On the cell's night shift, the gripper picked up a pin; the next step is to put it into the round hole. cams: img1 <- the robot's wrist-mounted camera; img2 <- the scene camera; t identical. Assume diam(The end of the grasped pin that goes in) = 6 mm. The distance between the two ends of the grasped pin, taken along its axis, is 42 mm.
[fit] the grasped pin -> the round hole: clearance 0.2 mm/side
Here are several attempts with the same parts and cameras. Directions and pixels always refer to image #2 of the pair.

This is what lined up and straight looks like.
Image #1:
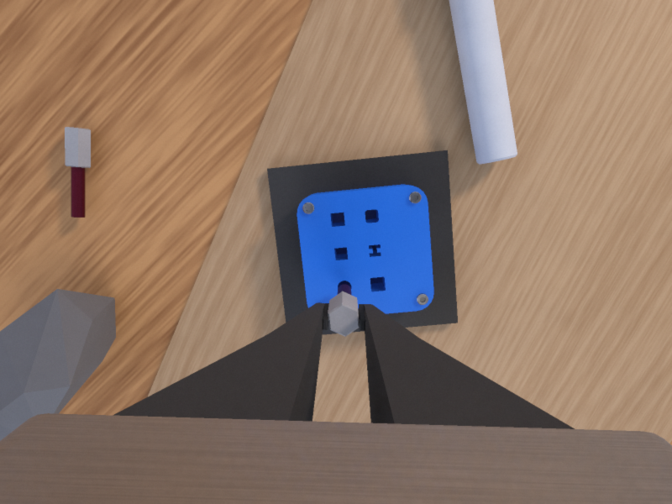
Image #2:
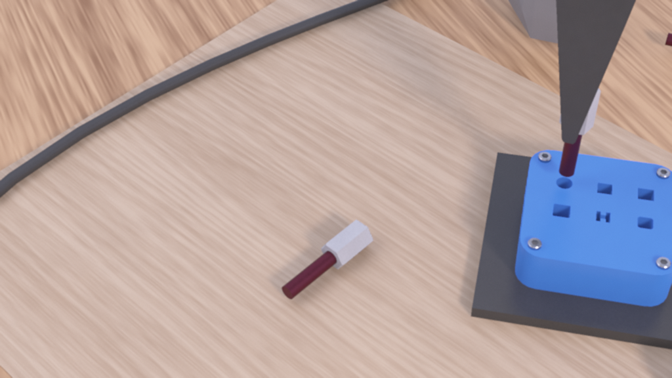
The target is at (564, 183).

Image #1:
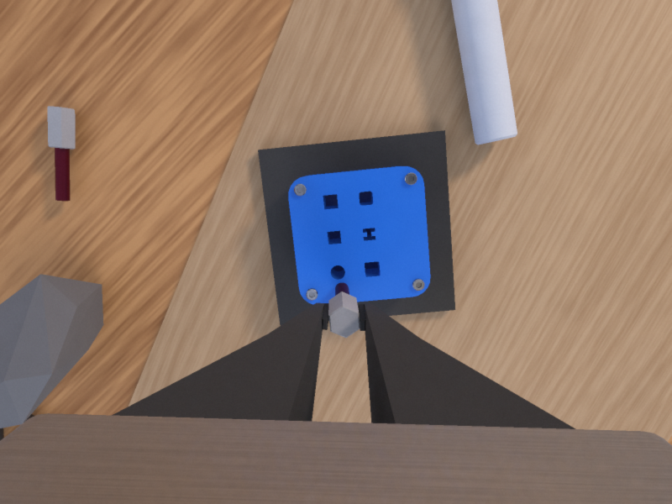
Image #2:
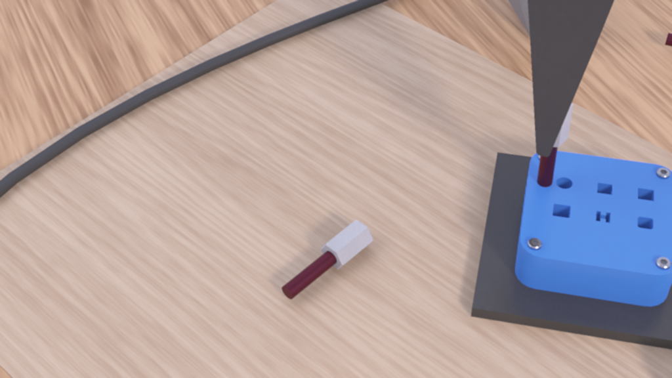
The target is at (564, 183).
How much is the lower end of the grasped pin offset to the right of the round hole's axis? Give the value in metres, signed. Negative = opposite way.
-0.0074
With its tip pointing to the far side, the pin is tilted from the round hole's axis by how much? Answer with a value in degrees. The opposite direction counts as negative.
2
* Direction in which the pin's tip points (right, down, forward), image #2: [0.05, 0.68, 0.73]
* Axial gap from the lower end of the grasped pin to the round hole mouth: 0.0003 m

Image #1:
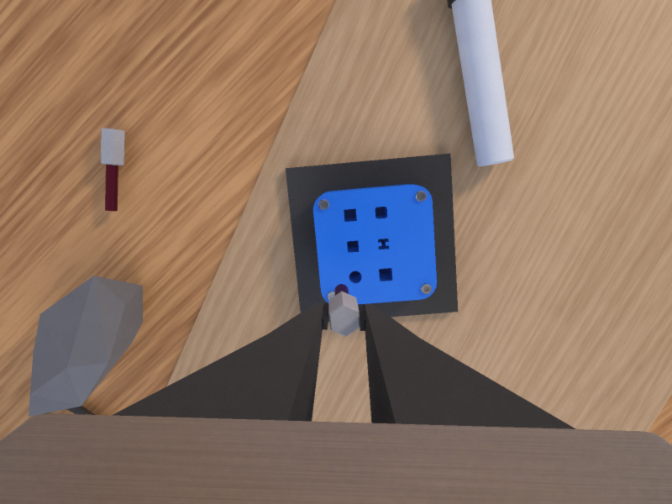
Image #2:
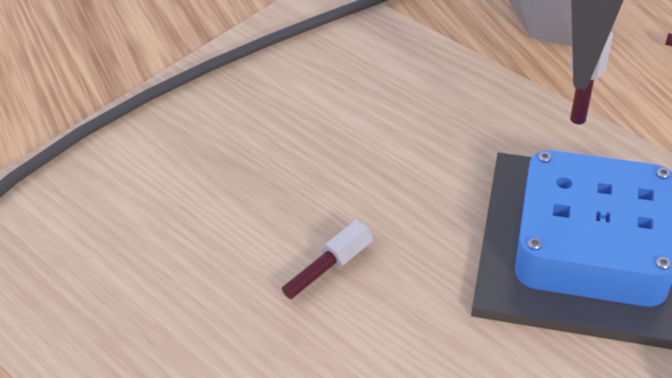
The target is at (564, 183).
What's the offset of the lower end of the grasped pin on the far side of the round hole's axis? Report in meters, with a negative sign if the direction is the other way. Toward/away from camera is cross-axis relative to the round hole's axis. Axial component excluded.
0.0066
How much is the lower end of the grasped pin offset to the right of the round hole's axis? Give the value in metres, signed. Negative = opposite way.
0.0003
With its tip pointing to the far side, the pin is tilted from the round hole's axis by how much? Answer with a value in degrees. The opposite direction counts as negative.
2
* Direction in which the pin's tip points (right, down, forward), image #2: [0.04, 0.67, 0.74]
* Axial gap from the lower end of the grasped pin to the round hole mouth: 0.0277 m

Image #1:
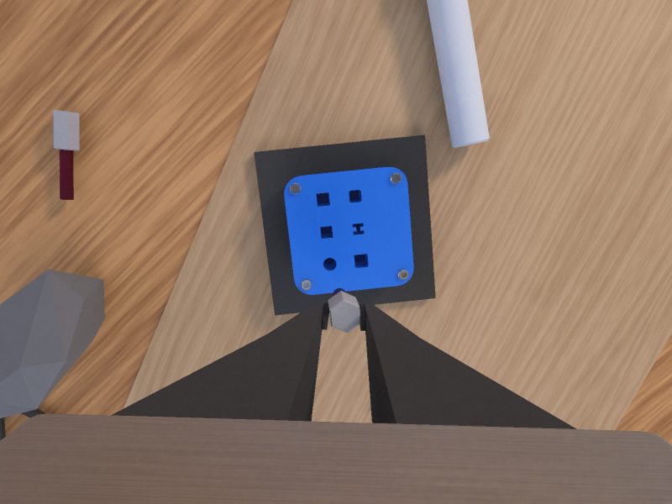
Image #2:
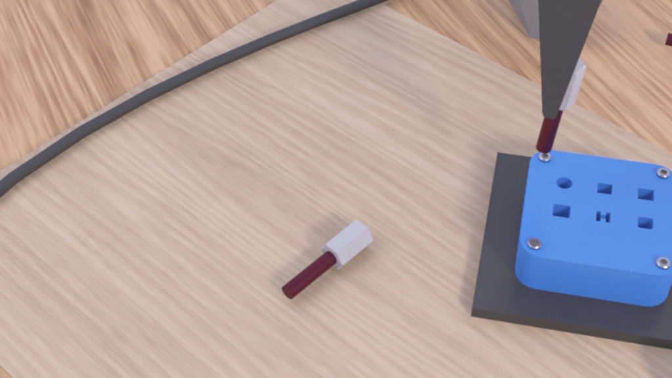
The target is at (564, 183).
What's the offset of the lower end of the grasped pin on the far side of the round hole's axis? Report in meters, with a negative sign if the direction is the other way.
-0.0034
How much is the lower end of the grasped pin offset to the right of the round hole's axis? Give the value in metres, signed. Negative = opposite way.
-0.0100
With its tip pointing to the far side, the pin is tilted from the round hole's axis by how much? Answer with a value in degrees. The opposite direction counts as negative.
1
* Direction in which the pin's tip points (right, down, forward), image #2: [-0.05, 0.67, 0.74]
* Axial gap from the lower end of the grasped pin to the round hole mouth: 0.0196 m

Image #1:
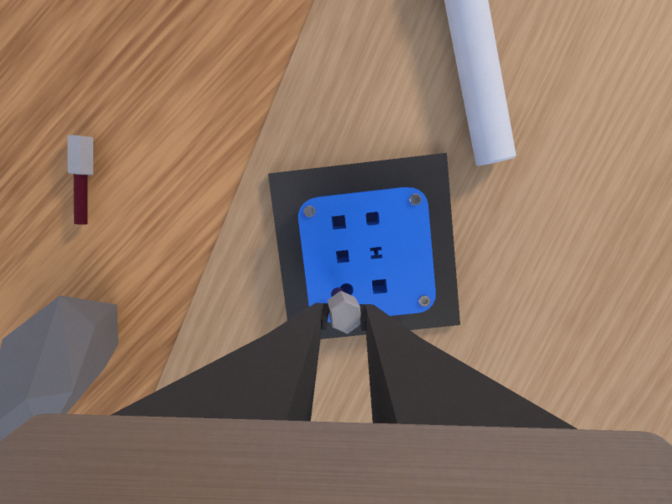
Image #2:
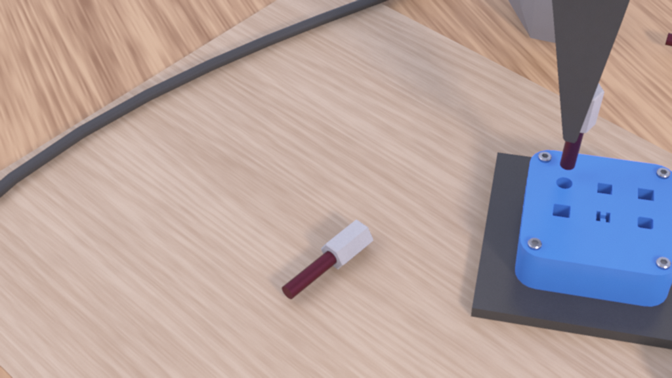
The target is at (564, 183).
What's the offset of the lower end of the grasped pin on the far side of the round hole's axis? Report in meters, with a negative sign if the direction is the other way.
0.0038
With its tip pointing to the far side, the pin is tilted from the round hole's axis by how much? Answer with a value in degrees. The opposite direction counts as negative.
5
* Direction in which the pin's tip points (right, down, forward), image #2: [0.01, 0.62, 0.78]
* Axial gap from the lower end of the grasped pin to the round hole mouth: 0.0065 m
